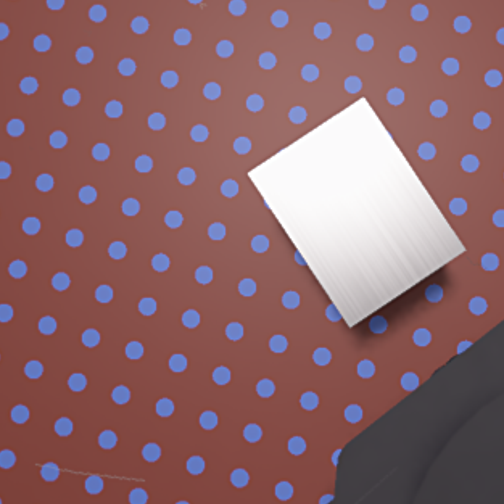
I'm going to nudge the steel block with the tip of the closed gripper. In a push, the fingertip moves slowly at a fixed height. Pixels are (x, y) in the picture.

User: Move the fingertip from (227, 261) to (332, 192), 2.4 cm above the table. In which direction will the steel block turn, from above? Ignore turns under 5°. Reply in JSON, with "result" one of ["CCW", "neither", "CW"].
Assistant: {"result": "CW"}

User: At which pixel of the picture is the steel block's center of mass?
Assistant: (356, 217)

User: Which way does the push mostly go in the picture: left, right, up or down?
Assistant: right
